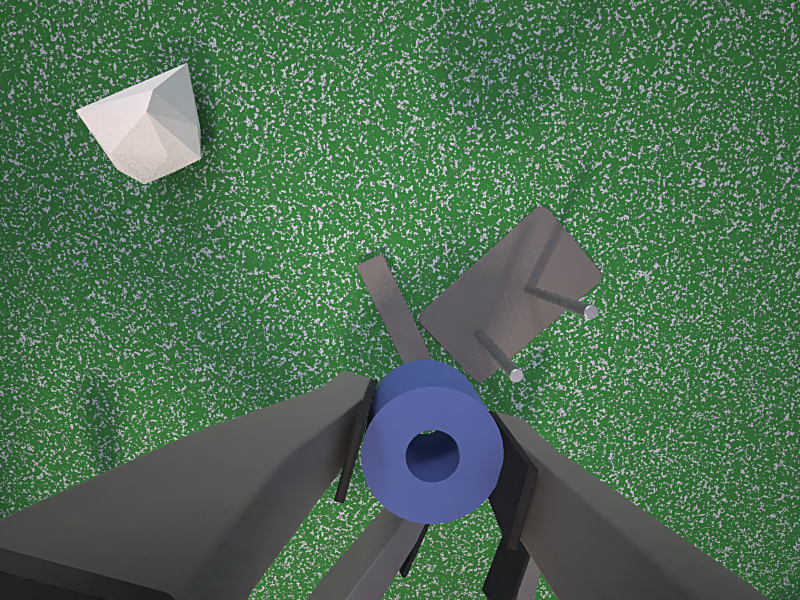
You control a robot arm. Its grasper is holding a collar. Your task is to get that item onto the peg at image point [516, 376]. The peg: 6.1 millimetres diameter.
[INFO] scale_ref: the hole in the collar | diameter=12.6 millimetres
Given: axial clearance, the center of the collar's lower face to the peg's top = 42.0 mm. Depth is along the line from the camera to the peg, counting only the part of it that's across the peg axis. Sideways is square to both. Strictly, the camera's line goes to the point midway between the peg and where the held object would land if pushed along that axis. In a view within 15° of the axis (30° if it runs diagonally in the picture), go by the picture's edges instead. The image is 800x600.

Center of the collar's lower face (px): [424, 413]
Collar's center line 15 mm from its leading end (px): [430, 441]
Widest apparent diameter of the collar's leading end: 110 px
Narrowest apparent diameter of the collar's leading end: 106 px
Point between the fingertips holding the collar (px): [426, 422]
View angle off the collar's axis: 26 degrees
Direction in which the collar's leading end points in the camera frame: [-0.02, -0.06, 1.00]
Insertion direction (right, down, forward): [-0.01, -0.14, 0.99]
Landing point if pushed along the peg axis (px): [417, 361]
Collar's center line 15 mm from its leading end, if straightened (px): [429, 445]
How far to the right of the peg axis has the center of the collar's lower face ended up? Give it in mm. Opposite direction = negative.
-35.0
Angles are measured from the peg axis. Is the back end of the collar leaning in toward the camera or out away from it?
toward
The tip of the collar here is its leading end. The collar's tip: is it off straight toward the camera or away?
Away, by 4°.
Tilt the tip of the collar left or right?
Right
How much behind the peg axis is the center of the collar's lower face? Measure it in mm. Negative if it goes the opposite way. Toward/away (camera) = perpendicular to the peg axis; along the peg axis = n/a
-26.4
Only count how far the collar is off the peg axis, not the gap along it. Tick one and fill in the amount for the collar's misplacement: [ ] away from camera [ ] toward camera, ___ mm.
Toward camera, 26.4 mm
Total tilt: 5 degrees
